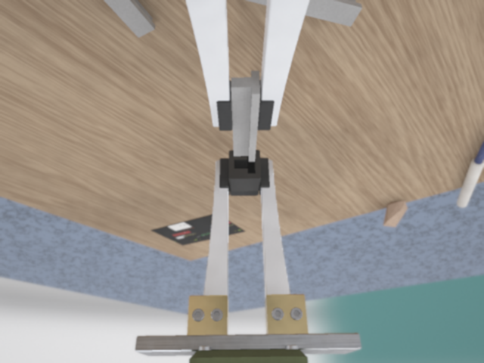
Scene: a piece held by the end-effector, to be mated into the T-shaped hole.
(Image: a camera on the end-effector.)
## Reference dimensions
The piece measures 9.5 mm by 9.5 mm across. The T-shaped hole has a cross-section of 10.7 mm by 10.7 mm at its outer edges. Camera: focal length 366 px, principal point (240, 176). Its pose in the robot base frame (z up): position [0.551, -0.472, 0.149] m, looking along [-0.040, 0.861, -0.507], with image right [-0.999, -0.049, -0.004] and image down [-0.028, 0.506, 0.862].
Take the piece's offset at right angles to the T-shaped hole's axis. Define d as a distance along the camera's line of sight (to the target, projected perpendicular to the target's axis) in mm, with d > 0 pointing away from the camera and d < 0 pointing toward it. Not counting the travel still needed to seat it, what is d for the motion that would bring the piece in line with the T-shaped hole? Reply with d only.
2.4
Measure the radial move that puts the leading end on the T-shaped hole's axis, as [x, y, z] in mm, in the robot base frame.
[-0.4, -0.3, -2.4]
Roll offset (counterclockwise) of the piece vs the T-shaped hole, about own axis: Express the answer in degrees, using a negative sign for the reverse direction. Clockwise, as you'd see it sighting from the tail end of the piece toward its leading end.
0
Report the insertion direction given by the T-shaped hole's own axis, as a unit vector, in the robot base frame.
[-0.05, 0.99, -0.12]
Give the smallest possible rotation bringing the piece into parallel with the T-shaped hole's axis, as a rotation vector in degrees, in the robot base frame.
[0, 0, 0]
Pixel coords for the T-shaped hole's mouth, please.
(244, 164)
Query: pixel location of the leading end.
(244, 152)
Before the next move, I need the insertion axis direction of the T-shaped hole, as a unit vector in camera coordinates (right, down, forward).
[0.00, 0.40, 0.92]
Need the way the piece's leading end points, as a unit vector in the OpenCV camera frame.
[0.00, 0.40, 0.92]
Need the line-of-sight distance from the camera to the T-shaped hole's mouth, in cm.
18.5 cm
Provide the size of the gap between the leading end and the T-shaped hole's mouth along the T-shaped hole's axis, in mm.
17.7
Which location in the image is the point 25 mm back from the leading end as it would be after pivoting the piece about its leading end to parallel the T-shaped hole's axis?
(244, 122)
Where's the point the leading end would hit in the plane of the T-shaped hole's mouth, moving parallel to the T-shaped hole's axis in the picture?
(243, 168)
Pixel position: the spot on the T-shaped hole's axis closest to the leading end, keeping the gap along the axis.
(245, 147)
